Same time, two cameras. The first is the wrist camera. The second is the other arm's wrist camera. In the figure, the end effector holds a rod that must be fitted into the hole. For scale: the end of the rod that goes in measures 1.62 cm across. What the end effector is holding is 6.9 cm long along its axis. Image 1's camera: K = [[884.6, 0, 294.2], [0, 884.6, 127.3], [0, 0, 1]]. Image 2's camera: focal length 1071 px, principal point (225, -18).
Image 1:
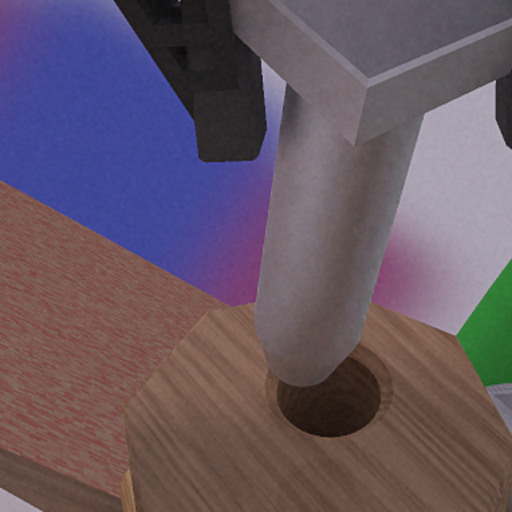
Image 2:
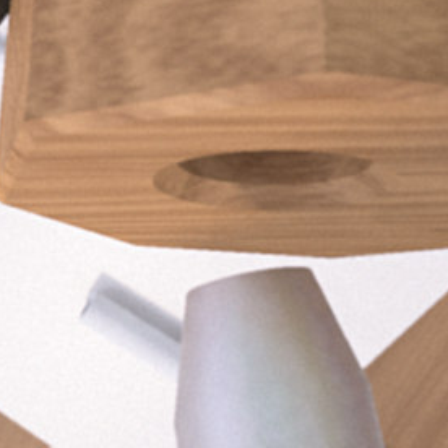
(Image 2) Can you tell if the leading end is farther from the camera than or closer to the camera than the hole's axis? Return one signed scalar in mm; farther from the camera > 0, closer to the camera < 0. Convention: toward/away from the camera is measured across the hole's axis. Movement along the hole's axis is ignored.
4.0
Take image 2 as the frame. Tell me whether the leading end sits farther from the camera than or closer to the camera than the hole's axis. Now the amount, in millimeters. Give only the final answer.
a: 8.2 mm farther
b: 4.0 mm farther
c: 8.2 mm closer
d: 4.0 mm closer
b
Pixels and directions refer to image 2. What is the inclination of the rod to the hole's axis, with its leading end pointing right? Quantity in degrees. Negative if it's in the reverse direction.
-11
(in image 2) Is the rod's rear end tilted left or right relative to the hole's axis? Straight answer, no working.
right
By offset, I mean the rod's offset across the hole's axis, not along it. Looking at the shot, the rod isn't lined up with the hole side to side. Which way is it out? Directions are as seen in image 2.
Left
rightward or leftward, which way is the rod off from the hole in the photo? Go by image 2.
leftward
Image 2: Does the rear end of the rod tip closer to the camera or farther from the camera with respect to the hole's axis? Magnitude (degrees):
0°
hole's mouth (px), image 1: (329, 385)
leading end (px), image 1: (300, 355)
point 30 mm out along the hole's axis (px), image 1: (334, 245)
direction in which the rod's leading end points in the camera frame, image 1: [-0.11, 0.73, 0.68]
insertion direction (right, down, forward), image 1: [0.00, 0.83, 0.56]
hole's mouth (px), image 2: (275, 183)
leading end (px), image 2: (249, 282)
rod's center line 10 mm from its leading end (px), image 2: (272, 407)
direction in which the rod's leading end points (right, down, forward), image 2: [-0.18, -0.89, 0.42]
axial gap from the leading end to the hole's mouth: 7.5 mm
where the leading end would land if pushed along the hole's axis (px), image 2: (248, 194)
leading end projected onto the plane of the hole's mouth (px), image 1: (300, 387)
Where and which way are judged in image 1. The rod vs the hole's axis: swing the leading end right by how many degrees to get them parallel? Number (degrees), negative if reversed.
7
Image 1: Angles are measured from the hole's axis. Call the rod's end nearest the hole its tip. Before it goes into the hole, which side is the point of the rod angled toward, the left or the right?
It's angled toward the left.
